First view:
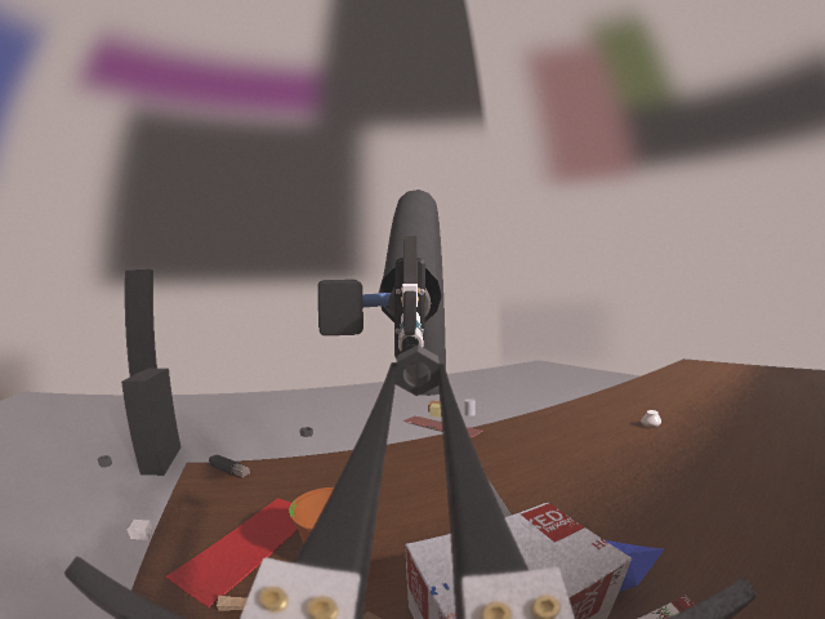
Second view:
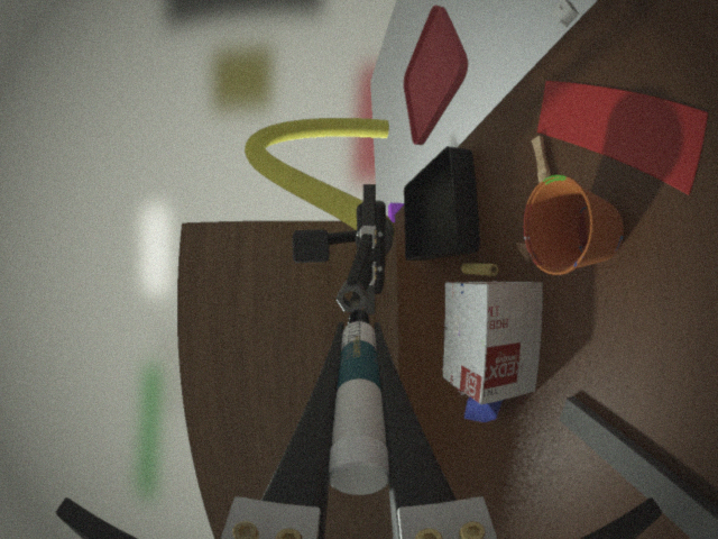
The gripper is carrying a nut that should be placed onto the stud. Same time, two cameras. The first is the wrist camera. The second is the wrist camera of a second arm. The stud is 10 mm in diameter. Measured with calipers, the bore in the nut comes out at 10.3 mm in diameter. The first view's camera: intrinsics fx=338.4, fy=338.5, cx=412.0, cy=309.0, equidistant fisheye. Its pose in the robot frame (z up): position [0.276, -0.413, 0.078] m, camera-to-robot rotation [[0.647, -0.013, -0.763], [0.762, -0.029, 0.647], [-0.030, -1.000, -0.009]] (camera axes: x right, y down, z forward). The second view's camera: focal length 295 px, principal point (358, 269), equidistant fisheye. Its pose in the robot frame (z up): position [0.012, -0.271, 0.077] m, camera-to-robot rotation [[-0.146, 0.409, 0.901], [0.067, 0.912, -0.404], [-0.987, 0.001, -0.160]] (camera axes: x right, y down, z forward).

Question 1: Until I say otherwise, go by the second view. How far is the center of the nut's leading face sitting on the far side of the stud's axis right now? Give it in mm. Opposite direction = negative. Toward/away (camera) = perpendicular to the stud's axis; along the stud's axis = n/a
+2.7
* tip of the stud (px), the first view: (410, 353)
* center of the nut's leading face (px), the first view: (417, 366)
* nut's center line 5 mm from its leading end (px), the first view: (417, 371)
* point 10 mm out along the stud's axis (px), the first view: (411, 360)
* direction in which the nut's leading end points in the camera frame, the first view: [0.03, -0.21, 0.98]
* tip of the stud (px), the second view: (358, 318)
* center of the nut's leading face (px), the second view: (351, 299)
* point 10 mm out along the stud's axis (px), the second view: (358, 309)
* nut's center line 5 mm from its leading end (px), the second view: (352, 296)
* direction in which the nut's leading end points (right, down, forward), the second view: [-0.05, 0.31, -0.95]
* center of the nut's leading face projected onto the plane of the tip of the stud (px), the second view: (350, 322)
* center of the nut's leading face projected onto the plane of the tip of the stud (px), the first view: (416, 345)
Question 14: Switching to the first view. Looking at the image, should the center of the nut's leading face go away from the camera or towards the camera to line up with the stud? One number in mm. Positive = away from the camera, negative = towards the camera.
+4.1
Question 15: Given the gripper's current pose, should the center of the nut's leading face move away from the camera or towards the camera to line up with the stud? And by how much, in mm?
4.1 mm away
